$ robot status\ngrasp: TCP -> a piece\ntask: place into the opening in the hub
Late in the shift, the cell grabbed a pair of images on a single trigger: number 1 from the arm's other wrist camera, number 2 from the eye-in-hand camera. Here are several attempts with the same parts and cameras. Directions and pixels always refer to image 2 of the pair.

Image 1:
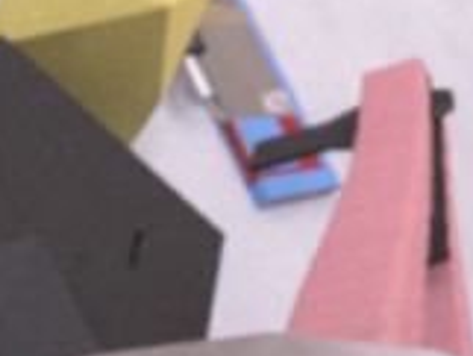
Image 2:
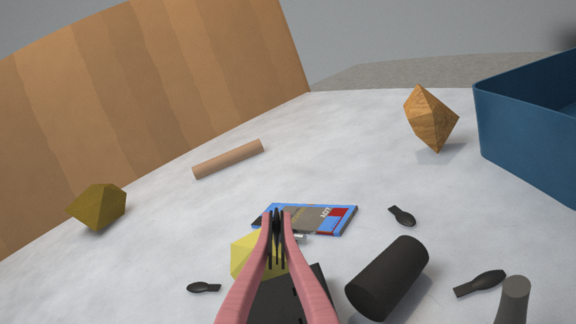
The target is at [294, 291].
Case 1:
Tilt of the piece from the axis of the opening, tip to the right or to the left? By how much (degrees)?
19° left

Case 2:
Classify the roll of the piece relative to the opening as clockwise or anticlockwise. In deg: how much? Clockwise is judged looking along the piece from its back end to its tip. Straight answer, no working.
5° clockwise

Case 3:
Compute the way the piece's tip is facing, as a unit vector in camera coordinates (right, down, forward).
[0.00, 0.94, 0.35]

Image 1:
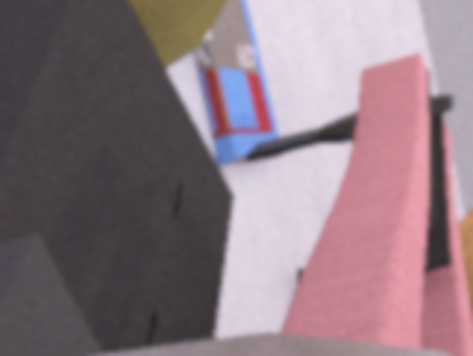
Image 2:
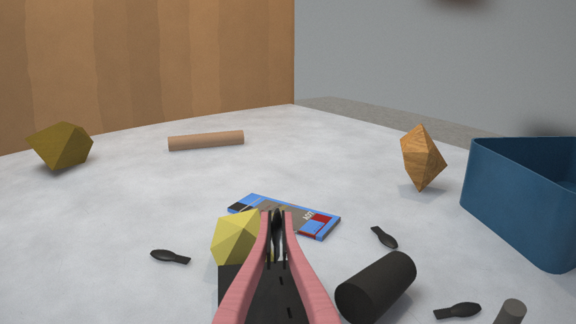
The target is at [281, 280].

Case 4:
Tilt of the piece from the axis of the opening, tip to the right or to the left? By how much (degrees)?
0°

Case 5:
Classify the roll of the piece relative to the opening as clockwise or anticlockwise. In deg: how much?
26° clockwise

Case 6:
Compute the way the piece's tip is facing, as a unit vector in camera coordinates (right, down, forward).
[-0.01, 0.92, 0.40]

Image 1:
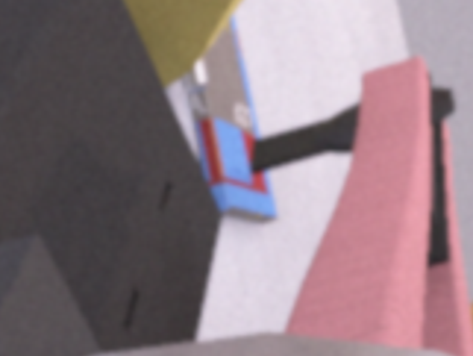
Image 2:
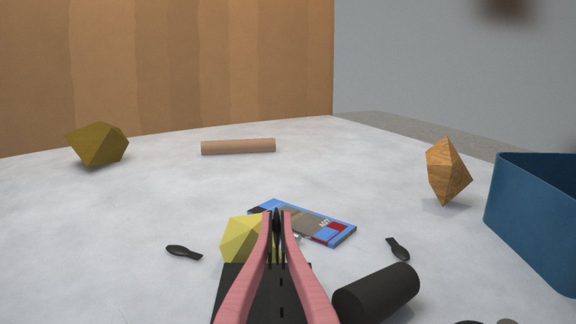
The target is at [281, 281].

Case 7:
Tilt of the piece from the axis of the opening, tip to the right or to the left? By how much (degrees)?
0°

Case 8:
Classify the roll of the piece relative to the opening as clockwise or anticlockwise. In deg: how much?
6° anticlockwise

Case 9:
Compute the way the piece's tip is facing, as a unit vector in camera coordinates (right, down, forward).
[0.00, 0.94, 0.35]

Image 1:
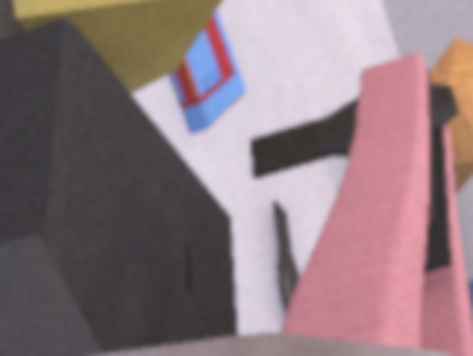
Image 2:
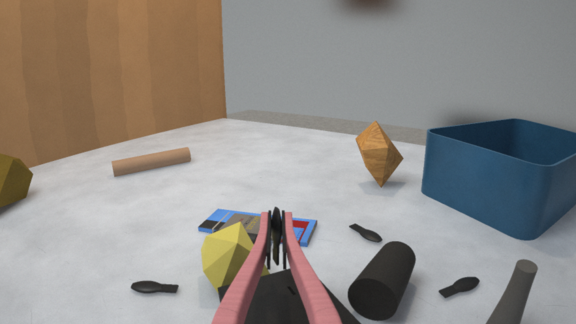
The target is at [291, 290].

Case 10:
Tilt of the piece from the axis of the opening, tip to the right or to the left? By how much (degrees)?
3° left

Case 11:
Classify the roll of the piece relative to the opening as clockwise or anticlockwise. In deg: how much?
4° clockwise

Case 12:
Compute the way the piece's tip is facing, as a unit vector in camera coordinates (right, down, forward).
[-0.03, 0.96, 0.29]

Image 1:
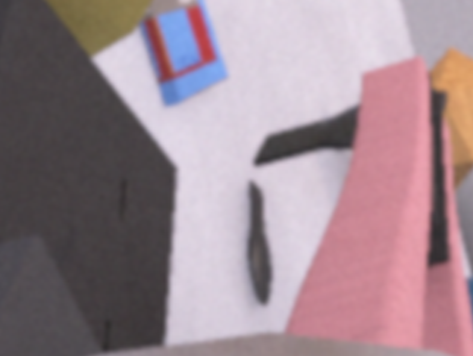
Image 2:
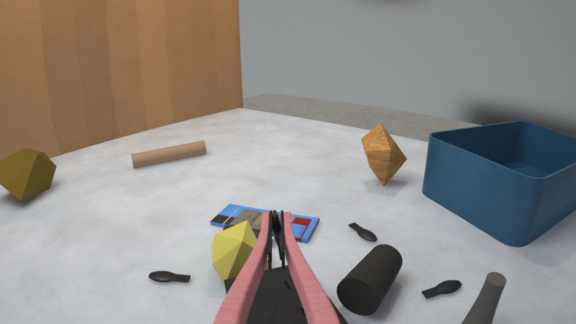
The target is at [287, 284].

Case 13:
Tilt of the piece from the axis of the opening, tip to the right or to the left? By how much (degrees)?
4° right

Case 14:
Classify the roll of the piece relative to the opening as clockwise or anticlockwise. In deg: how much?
20° clockwise

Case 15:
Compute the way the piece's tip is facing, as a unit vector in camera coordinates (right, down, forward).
[0.09, 0.84, 0.54]

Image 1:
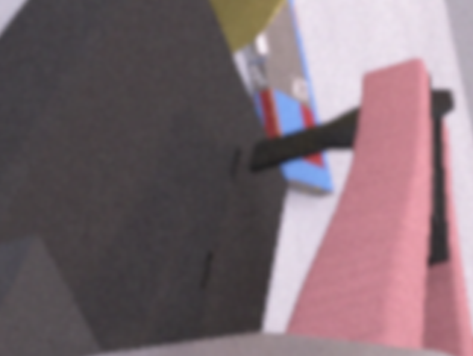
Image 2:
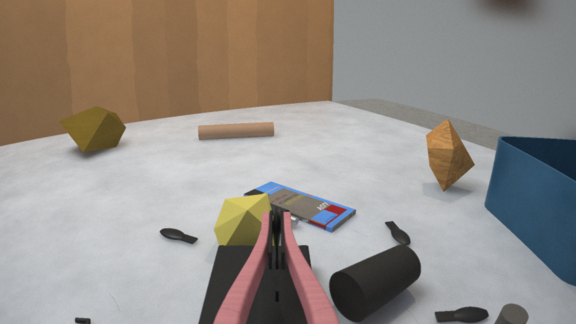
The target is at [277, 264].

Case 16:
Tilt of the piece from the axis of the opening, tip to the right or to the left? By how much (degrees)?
0°

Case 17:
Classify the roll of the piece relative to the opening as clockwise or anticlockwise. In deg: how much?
0°

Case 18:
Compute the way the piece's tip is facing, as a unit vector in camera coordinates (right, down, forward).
[0.00, 0.94, 0.35]
